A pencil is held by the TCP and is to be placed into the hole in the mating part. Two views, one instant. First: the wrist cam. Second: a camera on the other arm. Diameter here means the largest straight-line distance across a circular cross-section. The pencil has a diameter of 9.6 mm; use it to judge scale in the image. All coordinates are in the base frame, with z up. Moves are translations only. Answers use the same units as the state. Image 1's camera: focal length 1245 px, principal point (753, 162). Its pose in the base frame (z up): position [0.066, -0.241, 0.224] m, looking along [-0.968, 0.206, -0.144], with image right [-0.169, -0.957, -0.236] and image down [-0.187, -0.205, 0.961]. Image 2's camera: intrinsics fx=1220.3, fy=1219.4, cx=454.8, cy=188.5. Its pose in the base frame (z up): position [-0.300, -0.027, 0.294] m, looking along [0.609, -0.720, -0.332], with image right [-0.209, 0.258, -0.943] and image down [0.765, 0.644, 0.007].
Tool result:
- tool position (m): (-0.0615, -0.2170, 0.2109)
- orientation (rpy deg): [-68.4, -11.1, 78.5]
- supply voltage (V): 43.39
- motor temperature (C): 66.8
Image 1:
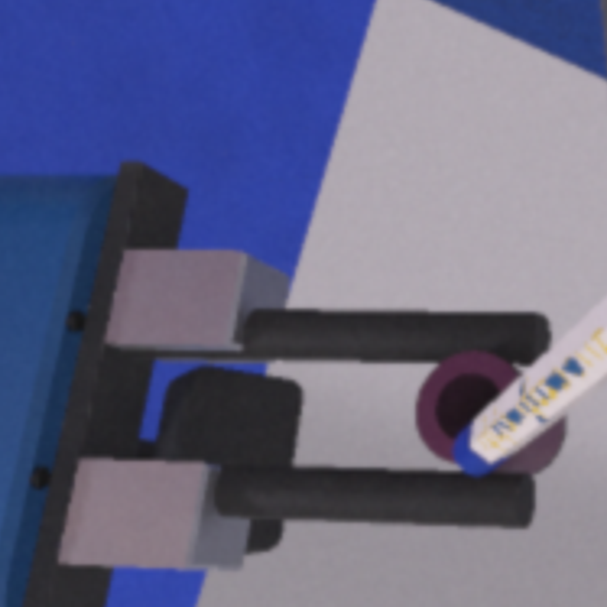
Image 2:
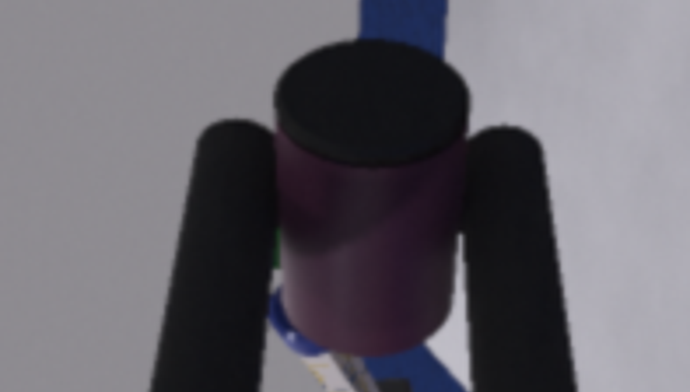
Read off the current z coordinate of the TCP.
0.2109
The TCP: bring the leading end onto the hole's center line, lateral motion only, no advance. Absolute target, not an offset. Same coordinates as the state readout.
(-0.0628, -0.2085, 0.2027)
